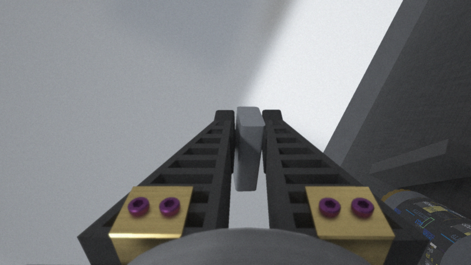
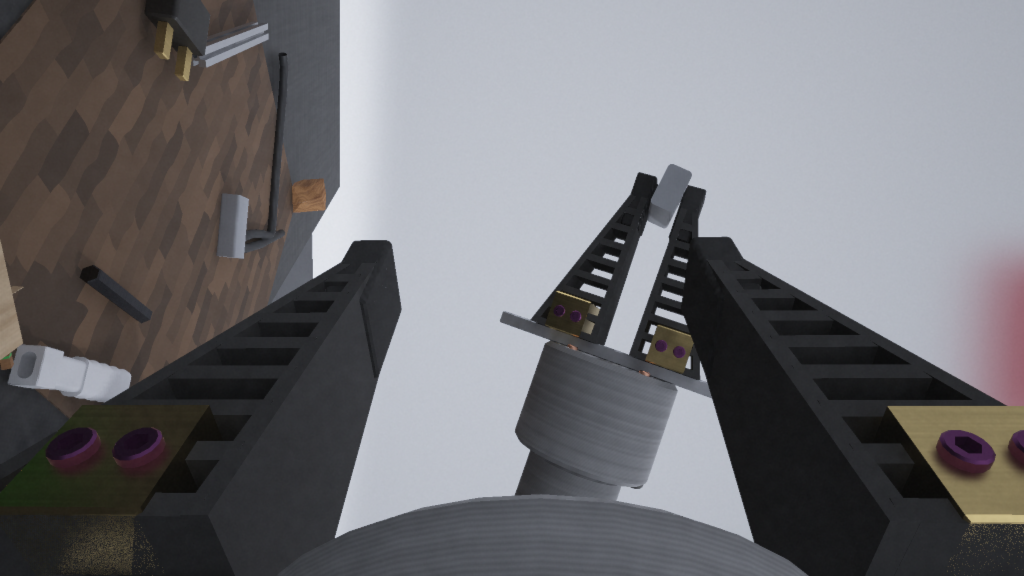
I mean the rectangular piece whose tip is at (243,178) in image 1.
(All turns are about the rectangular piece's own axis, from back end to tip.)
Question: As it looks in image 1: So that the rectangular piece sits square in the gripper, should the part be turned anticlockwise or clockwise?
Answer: clockwise

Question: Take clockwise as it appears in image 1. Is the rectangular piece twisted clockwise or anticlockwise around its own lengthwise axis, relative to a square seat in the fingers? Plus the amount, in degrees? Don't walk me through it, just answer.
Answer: anticlockwise, 8°

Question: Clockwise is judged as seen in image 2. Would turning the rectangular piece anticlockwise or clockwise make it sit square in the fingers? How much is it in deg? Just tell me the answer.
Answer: anticlockwise, 8°

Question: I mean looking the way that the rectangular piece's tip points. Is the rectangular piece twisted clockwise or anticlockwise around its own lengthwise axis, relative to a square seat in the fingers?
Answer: anticlockwise
